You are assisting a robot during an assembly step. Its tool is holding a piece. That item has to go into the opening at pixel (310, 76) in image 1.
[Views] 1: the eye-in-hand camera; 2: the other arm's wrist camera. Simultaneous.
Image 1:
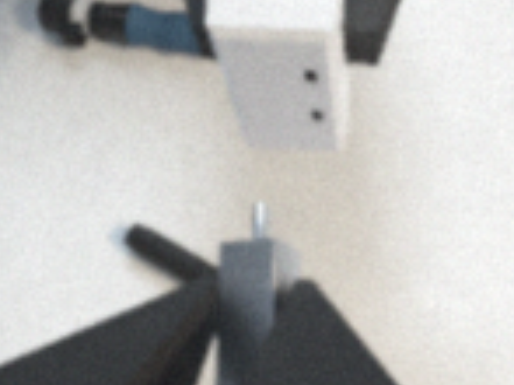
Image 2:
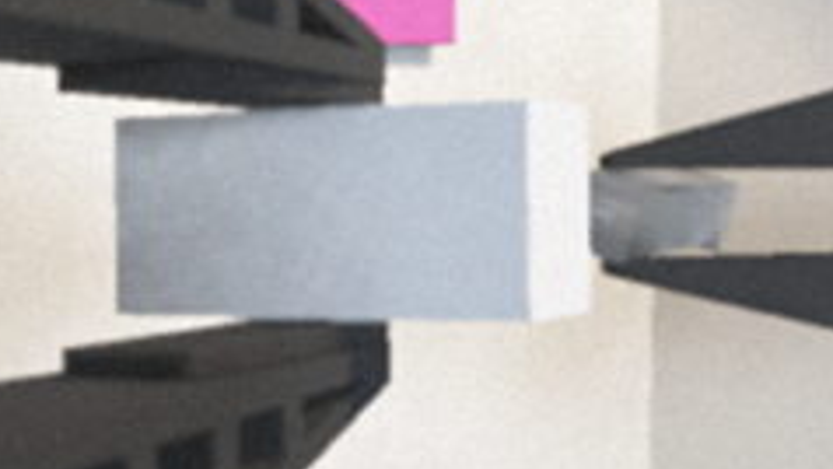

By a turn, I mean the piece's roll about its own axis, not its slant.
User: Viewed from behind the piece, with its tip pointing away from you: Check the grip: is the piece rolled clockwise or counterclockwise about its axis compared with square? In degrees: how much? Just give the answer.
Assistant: counterclockwise, 18°
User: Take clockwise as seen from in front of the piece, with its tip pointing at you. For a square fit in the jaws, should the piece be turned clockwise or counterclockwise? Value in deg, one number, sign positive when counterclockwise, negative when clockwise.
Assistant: 18
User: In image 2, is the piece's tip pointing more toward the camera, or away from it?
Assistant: toward
